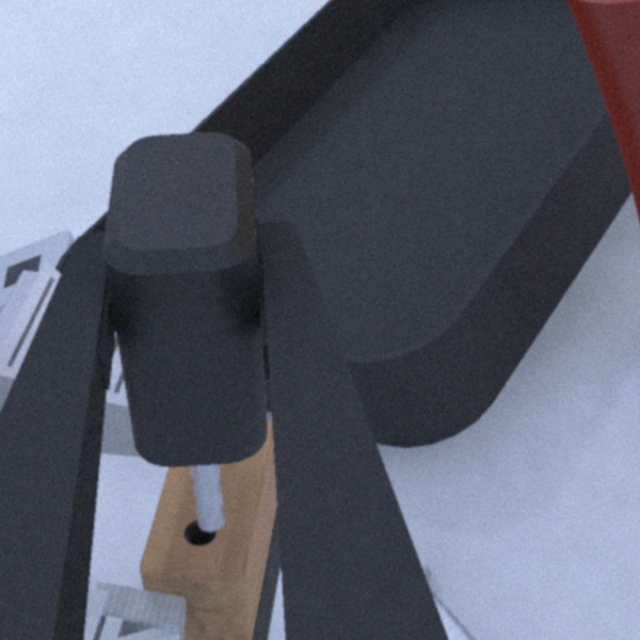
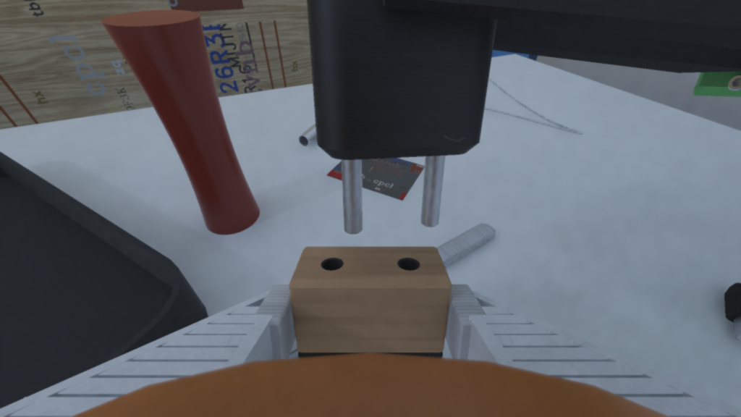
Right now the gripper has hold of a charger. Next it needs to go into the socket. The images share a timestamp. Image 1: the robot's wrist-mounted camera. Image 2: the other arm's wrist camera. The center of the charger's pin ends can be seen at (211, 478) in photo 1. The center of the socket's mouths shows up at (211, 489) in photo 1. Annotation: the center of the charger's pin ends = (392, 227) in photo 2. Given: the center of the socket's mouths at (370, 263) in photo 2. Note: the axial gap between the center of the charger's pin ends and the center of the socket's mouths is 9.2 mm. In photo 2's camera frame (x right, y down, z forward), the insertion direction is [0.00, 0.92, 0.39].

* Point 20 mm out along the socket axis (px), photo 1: (202, 409)
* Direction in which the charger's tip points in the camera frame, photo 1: [0.03, 0.81, 0.59]
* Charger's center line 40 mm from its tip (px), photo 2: (398, 37)
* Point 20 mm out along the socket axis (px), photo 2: (370, 187)
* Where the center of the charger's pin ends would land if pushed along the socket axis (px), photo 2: (391, 260)
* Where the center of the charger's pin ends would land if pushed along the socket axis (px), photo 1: (215, 514)
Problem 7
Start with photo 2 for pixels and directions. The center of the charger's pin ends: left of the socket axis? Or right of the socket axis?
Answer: Right
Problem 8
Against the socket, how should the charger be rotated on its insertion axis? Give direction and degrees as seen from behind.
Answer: Clockwise 11°
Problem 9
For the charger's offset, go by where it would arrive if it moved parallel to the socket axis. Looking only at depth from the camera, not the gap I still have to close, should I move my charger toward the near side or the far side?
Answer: Toward the near side.
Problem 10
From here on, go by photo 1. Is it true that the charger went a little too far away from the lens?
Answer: No
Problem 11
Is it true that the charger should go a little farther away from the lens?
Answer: Yes
